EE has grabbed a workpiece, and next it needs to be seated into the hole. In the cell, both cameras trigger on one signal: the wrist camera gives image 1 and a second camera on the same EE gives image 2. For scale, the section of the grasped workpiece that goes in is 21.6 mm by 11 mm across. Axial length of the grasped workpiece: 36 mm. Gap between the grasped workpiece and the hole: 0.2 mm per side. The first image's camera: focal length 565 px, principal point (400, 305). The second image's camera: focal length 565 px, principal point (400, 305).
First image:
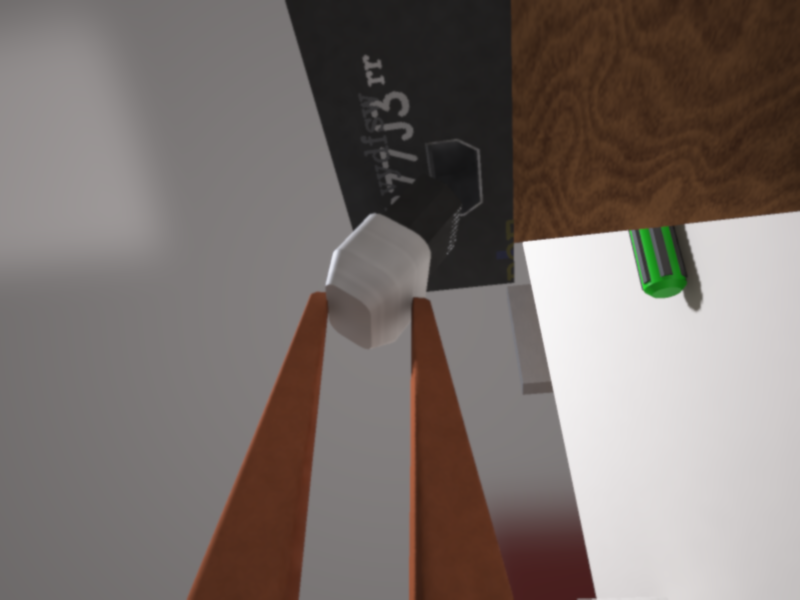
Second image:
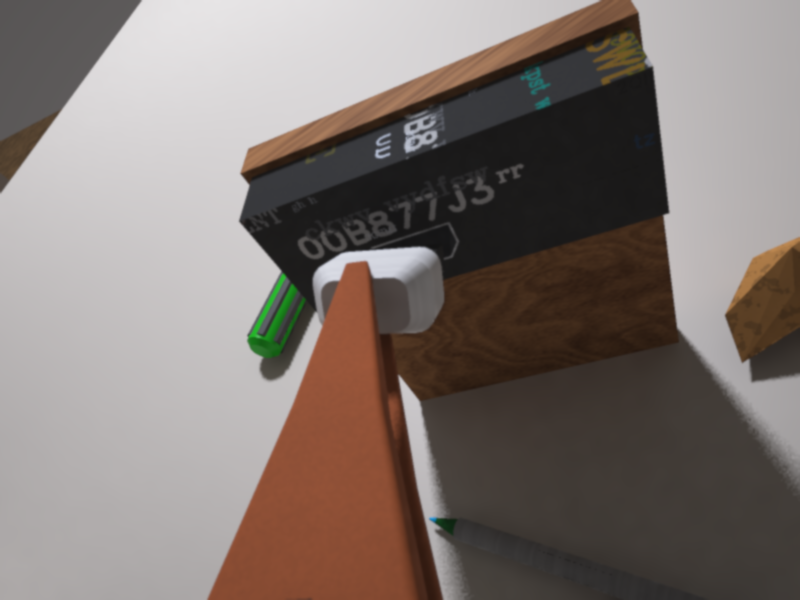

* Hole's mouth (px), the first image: (455, 180)
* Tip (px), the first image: (439, 215)
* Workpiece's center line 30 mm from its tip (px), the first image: (365, 299)
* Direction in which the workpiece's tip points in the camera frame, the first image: [0.56, -0.68, 0.48]
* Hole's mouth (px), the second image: (418, 250)
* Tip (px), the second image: (404, 266)
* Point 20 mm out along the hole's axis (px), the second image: (419, 304)
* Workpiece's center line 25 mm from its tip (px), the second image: (379, 292)
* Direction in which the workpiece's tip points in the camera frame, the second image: [0.23, -0.29, 0.93]
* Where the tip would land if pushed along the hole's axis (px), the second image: (404, 241)
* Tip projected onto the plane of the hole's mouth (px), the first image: (437, 189)
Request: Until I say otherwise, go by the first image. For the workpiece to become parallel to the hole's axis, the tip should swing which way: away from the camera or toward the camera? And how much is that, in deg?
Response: Away, 1°
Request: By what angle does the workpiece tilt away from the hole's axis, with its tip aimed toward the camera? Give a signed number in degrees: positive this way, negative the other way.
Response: 1
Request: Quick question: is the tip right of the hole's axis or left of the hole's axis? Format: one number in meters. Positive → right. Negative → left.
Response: -0.0047
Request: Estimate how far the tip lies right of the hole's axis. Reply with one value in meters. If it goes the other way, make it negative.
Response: -0.0047
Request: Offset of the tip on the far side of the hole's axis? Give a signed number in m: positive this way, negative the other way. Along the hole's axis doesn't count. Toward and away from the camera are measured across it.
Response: 0.0023
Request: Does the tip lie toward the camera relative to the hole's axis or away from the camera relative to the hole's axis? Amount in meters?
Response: Away, 0.0023 m
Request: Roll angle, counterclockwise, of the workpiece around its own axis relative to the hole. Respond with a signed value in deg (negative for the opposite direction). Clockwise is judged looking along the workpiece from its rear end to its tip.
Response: -13
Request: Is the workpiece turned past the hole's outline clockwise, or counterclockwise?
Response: clockwise
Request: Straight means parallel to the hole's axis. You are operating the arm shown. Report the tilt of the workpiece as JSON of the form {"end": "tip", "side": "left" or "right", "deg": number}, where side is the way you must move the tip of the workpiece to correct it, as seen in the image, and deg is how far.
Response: {"end": "tip", "side": "left", "deg": 34}
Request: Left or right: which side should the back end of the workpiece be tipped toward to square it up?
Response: Right
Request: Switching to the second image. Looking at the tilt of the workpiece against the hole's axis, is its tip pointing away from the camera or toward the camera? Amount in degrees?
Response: Away, 32°
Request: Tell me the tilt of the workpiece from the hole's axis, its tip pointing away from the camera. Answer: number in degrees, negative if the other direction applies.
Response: 32
